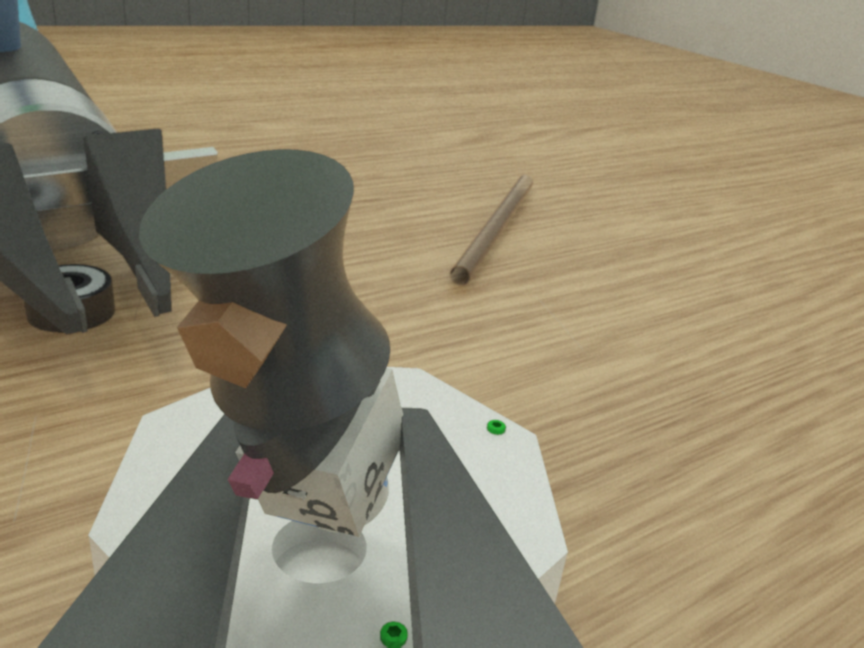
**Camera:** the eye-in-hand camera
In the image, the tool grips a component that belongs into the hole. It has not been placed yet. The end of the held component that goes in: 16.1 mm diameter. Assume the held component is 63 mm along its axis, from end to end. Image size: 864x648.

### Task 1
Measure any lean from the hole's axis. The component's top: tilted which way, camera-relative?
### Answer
Toward the camera.

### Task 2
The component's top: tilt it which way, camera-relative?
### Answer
Away from the camera.

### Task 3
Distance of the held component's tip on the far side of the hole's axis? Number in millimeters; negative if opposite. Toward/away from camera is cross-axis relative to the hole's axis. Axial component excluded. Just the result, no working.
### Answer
0.4

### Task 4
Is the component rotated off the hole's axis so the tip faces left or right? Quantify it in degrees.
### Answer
14° right

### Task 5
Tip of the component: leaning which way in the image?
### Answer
Right
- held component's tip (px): (346, 495)
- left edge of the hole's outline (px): (271, 545)
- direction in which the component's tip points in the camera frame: [0.13, 0.74, 0.66]
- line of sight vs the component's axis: 38°
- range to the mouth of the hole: 15.6 cm
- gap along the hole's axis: 12.3 mm
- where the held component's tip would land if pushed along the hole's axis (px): (343, 545)
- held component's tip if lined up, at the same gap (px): (321, 496)
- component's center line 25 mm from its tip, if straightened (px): (353, 380)
